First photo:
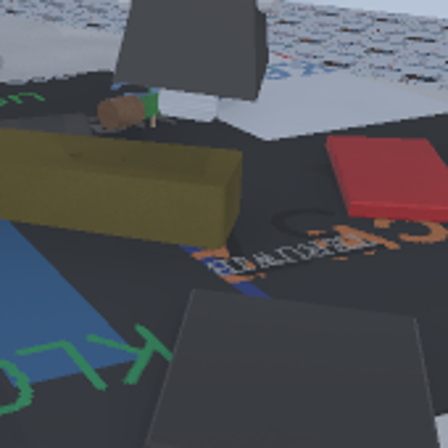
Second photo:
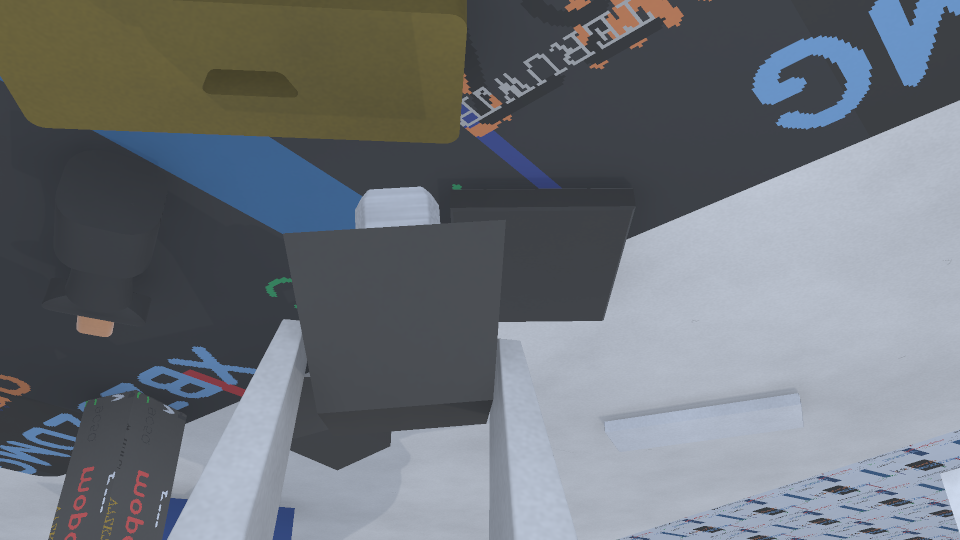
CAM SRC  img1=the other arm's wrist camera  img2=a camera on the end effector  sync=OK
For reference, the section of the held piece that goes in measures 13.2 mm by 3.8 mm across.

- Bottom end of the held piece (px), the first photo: (187, 115)
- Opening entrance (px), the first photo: (98, 156)
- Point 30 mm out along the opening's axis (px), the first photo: (99, 38)
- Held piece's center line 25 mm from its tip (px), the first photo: (197, 11)
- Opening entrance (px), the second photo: (248, 83)
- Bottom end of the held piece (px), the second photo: (395, 192)
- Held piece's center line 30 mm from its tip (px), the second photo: (406, 379)
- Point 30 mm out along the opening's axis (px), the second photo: (216, 241)
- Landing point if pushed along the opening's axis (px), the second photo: (400, 122)
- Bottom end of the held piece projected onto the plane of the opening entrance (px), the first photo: (185, 175)
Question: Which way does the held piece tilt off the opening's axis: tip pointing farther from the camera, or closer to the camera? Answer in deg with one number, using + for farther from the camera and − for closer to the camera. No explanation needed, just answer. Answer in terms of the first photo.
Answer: 11
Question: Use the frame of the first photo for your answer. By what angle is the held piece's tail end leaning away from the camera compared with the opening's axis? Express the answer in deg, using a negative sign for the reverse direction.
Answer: -11
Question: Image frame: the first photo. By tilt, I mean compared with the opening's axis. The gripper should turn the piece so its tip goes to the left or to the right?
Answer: So the tip goes to the right.
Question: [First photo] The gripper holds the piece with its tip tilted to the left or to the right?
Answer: The tip is tilted to the left.
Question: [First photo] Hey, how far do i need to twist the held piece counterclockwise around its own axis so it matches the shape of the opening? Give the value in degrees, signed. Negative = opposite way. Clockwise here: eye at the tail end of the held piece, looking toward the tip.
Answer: -2
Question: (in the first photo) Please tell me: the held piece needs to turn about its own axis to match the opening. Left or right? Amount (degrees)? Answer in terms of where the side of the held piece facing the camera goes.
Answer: Left, 2°
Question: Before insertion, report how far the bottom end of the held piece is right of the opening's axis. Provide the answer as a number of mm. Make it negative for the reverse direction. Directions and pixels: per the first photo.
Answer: 20.8
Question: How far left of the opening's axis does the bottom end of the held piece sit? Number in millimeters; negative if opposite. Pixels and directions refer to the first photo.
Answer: -20.8
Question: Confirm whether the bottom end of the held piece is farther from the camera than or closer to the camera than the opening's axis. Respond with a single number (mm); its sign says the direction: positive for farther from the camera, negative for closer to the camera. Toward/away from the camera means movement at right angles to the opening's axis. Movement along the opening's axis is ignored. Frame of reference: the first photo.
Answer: -13.2
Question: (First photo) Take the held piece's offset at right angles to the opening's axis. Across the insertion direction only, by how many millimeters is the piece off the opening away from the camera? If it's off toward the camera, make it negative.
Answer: -13.2 mm
